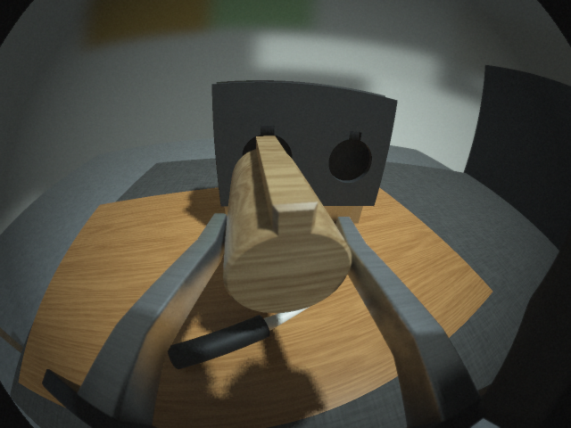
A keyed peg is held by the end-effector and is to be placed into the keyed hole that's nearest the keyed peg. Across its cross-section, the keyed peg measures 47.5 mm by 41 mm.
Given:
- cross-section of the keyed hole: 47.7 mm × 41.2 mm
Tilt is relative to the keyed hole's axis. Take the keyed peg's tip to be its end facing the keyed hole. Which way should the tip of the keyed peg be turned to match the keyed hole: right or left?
Right
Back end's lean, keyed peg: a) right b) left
a
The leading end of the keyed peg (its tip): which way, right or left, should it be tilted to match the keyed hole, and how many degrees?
Right, 6°
